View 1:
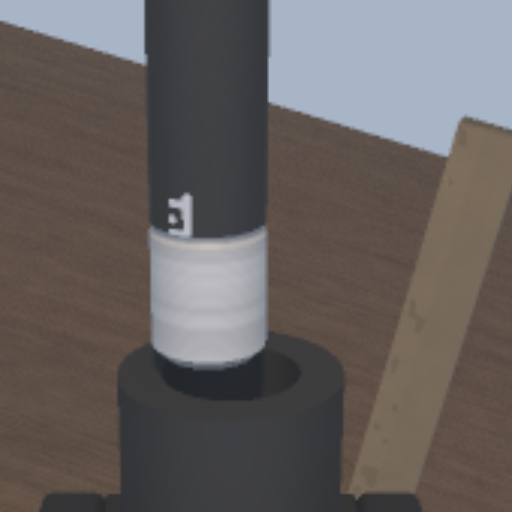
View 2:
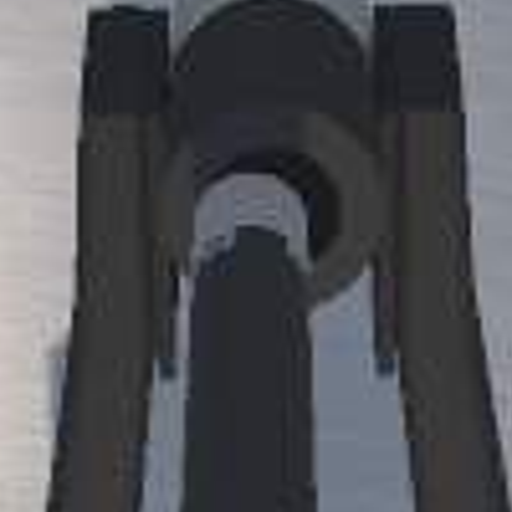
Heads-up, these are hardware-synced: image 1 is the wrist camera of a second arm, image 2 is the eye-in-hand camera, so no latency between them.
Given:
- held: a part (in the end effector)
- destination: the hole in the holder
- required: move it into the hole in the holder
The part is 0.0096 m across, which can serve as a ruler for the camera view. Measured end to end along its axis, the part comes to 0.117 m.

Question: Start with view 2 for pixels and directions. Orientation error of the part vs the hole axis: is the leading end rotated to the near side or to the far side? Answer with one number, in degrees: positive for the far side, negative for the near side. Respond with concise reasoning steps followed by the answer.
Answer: If it were straight, the part would be seen about 24° from end-on
It's seen about 24° from end-on
Its rear end leans 24 - 24 = 0°
Final answer: 0

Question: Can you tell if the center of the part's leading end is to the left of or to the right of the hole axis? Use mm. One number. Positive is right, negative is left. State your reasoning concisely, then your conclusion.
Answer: Leading end at (250, 221), hole at (272, 212)
Gap along the axis ≈ 1.9 mm
Pushed straight in, it lands at (250, 212)
Its miss has a component of 21.6 px left
Scale that way ≈ 11.71 px/mm
Offset = 21.6 / 11.71 = 1.8 mm
Final answer: -1.8
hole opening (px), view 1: (230, 371)
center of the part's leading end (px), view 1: (208, 351)
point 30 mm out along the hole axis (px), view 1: (230, 13)
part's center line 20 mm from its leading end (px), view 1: (207, 117)
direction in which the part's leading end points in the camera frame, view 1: [0.00, 0.90, 0.44]
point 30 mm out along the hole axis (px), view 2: (273, 371)
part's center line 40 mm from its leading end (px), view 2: (249, 446)
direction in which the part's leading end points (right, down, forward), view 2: [-0.01, -0.56, 0.83]
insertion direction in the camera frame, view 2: [-0.01, -0.56, 0.83]
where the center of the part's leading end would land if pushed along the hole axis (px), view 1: (209, 371)

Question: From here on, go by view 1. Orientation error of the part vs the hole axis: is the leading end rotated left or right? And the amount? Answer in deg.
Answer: 0°
